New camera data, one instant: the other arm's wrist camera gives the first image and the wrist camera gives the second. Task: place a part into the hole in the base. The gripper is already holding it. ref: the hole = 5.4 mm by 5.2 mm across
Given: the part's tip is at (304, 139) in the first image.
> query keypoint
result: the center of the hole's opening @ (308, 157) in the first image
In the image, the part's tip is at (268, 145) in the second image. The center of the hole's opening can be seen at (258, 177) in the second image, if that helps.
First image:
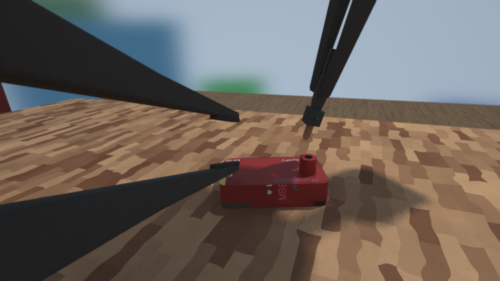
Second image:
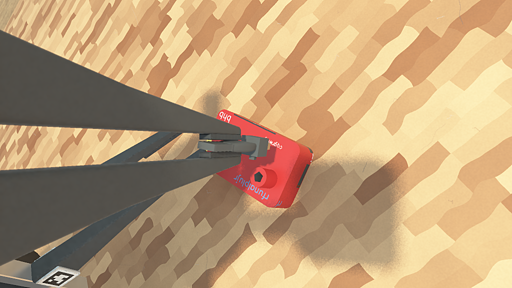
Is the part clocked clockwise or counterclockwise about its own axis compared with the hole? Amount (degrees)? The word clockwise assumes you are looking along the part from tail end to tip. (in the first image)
Unclear from this view: somewhere between 9.0° clockwise and 19.0° counterclockwise. I'd look again from closer, or from another side.

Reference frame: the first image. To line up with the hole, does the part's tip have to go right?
yes

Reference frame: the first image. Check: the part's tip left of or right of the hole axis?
left

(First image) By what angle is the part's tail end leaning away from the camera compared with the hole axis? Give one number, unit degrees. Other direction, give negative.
-1.4

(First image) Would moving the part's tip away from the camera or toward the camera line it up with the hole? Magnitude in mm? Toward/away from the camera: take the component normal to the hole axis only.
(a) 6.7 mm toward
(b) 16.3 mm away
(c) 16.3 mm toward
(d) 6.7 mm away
c

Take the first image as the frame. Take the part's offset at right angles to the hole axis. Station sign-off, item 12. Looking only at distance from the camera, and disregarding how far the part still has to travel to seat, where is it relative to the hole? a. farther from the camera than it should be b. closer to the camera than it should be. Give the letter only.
a

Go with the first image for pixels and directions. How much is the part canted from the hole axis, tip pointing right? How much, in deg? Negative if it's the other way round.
-15.0

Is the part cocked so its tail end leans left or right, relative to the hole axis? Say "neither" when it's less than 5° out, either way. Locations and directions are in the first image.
right
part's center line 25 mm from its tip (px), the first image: (318, 101)
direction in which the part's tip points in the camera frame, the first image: [-0.22, 0.88, 0.42]
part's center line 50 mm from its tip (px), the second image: (213, 146)
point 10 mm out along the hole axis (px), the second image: (246, 175)
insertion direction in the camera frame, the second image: [0.58, 0.17, 0.80]
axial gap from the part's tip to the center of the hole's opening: 4.6 mm
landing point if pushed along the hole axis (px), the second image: (273, 147)
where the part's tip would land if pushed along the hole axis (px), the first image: (304, 146)
